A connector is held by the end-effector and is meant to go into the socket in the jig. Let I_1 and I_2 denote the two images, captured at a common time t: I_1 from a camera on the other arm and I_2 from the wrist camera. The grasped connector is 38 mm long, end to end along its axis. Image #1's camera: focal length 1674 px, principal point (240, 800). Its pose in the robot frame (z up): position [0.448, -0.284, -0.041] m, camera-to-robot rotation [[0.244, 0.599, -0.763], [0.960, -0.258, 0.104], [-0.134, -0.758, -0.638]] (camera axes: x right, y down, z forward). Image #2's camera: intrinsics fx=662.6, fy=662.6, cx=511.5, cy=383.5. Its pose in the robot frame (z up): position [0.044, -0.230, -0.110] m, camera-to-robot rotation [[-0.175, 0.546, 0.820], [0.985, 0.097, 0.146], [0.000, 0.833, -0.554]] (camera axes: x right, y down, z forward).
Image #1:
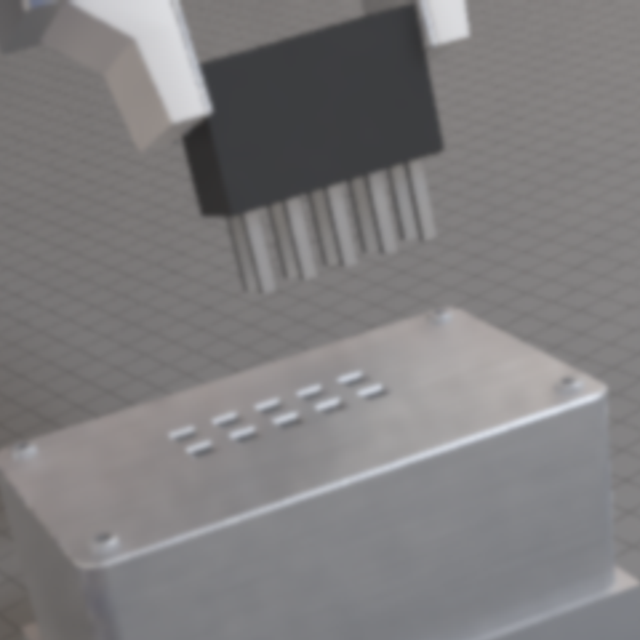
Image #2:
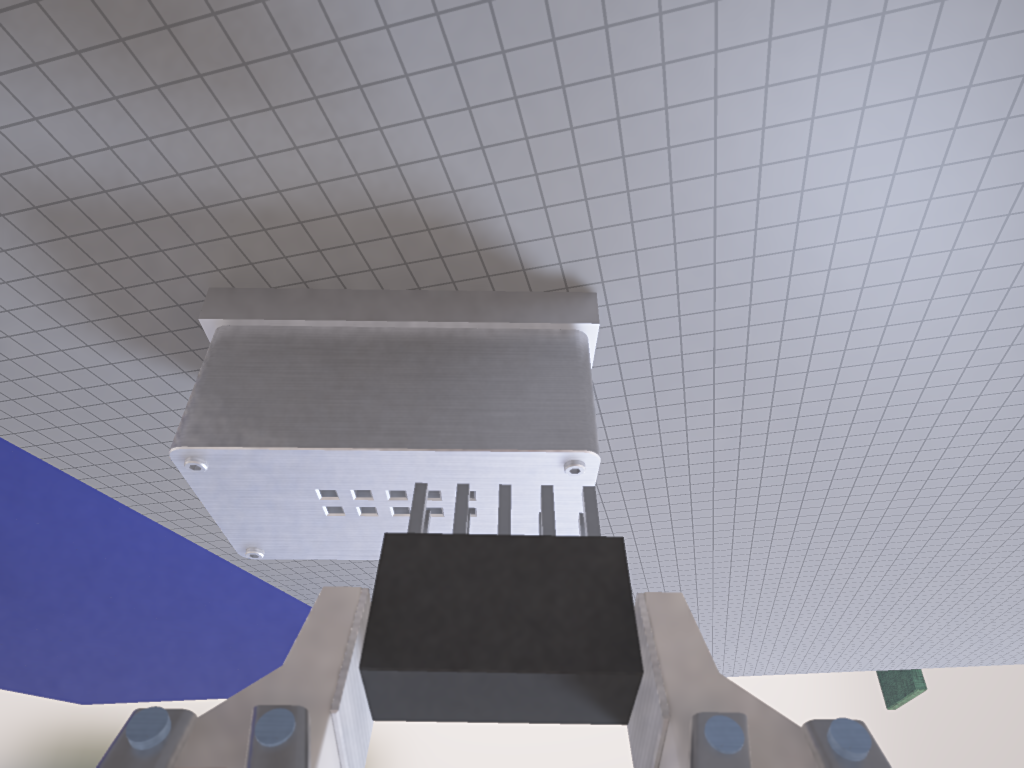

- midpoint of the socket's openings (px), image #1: (280, 413)
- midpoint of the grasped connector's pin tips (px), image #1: (339, 264)
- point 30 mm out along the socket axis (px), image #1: (251, 237)
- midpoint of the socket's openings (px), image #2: (398, 503)
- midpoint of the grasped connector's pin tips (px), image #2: (504, 502)
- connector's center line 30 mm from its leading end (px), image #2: (501, 646)
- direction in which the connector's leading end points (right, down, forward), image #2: [0.01, -0.64, 0.77]
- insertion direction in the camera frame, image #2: [0.00, -0.78, 0.63]
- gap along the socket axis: 13.0 mm
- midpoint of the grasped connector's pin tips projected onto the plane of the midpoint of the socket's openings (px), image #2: (505, 446)
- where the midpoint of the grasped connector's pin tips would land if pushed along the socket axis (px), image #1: (349, 333)

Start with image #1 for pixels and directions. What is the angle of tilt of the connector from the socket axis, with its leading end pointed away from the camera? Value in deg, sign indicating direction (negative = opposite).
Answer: -10

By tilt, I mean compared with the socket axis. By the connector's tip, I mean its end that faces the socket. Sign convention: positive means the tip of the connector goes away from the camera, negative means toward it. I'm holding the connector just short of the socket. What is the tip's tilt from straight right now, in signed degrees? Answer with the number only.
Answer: -10

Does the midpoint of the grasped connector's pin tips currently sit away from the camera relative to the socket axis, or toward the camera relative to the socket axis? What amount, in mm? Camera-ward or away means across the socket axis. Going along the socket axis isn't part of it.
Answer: away, 32.3 mm

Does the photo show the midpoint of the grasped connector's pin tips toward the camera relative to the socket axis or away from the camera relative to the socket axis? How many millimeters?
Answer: away, 32.3 mm

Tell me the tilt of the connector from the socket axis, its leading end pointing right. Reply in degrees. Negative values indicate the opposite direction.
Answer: +5

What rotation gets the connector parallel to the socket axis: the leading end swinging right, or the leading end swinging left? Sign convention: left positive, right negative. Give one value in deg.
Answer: +5

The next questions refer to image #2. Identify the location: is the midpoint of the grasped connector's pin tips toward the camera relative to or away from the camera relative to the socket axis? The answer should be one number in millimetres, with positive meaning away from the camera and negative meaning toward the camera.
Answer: -27.0

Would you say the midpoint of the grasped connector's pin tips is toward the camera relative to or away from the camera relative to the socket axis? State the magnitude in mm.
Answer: toward, 27.0 mm
